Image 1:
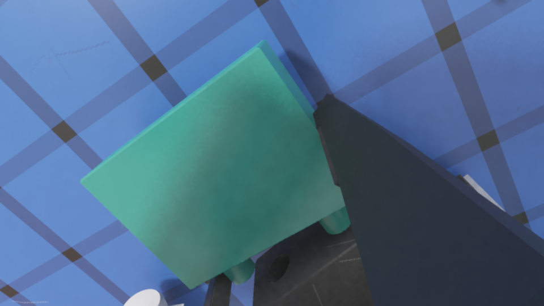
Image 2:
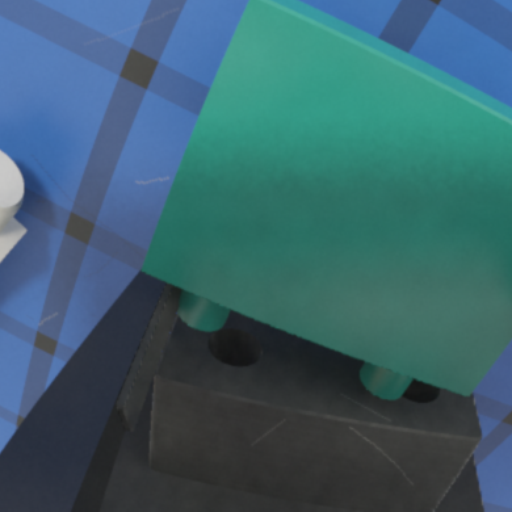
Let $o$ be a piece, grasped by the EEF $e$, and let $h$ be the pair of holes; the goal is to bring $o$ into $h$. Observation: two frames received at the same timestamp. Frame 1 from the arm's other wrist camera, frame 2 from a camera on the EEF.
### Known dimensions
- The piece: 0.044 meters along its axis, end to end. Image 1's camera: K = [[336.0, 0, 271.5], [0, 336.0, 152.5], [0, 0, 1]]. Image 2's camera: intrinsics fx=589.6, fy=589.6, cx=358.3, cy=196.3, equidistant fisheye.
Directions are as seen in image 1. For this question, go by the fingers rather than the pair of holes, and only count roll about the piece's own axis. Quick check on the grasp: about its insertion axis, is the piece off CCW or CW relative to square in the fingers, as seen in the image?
CCW
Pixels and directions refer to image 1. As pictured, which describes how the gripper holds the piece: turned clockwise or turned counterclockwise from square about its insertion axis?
It's held turned counterclockwise from square.
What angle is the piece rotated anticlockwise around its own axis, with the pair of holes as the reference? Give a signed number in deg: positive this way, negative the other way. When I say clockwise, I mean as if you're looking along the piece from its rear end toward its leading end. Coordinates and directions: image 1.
-0.3
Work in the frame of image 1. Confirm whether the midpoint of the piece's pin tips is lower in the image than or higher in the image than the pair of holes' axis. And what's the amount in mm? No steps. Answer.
6.6 mm lower
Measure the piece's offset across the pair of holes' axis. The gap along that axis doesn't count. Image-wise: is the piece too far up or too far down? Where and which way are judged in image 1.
Too far down
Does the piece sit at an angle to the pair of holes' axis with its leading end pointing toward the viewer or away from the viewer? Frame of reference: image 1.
away
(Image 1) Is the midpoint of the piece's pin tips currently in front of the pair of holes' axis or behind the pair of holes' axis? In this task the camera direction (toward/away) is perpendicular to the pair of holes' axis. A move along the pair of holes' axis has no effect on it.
behind
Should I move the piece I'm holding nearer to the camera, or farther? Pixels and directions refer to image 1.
I should move it nearer.
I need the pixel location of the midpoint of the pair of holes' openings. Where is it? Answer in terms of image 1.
(317, 237)
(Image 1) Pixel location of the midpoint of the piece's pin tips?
(290, 250)
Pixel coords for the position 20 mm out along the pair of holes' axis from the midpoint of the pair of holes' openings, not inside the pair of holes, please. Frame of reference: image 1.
(259, 191)
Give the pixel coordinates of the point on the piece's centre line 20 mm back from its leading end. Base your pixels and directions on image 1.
(241, 192)
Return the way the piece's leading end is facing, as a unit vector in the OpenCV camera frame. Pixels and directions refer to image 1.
[0.58, 0.76, 0.30]
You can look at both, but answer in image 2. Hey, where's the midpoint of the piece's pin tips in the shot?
(291, 353)
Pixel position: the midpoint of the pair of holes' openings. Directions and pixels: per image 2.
(327, 367)
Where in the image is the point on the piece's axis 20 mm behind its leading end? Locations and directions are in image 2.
(353, 241)
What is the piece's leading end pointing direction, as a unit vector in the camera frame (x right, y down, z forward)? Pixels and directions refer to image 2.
[-0.45, 0.83, 0.33]
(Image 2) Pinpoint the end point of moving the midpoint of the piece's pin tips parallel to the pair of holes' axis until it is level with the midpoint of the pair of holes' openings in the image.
(286, 370)
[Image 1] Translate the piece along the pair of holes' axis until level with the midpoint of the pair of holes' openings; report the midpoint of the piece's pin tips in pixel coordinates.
(301, 258)
